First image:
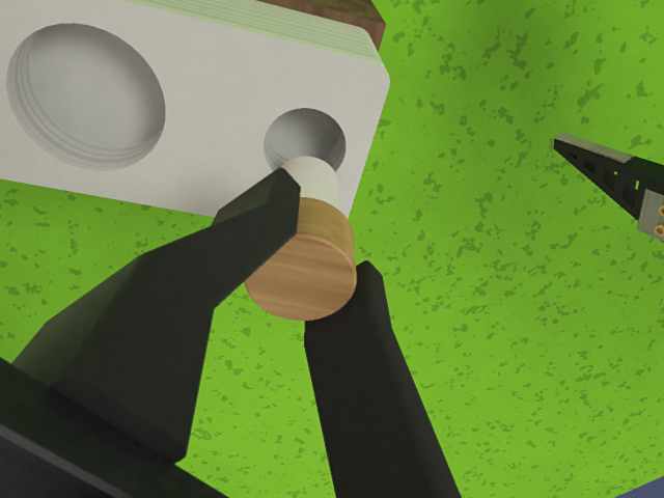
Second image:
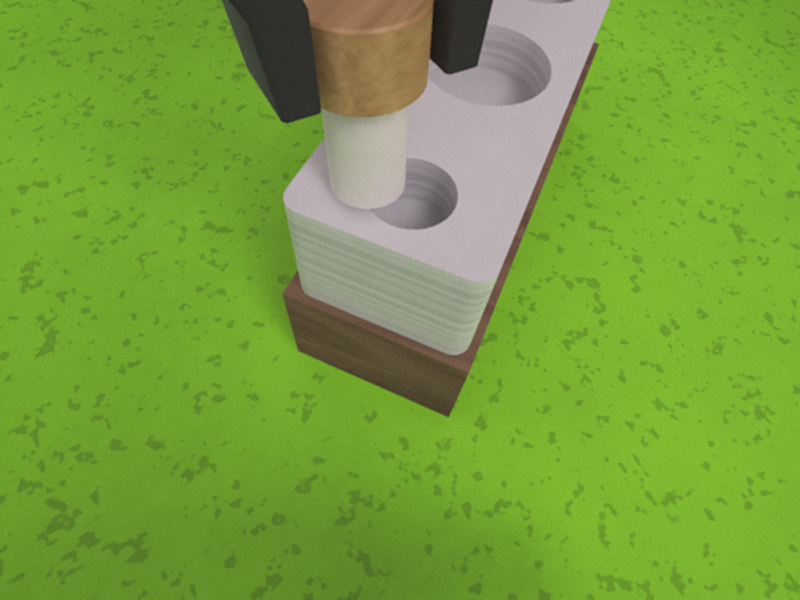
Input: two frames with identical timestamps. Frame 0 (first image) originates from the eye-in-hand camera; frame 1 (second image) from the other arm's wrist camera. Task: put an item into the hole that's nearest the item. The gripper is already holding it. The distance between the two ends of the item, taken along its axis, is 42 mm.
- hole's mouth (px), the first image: (304, 147)
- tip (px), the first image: (306, 184)
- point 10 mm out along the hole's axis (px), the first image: (306, 164)
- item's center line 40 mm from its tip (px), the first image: (300, 277)
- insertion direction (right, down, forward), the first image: [-0.07, -0.56, 0.83]
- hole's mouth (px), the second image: (411, 192)
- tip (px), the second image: (367, 182)
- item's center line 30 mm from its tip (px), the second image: (362, 59)
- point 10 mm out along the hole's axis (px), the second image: (414, 160)
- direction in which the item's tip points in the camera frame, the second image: [-0.02, 0.57, 0.82]
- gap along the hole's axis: 1.2 mm
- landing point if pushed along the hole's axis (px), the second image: (367, 185)
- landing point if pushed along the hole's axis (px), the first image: (306, 182)
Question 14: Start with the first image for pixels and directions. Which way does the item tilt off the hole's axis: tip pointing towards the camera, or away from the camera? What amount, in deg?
towards, 2.8 degrees
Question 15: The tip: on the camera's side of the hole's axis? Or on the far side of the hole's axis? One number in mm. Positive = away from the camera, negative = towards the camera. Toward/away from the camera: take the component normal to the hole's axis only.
10.3
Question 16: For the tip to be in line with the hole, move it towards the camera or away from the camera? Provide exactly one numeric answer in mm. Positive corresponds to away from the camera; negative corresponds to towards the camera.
-10.3
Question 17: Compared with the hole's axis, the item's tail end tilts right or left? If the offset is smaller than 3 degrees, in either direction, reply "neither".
left
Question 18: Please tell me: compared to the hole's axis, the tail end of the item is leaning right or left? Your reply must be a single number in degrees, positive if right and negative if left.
-4.0
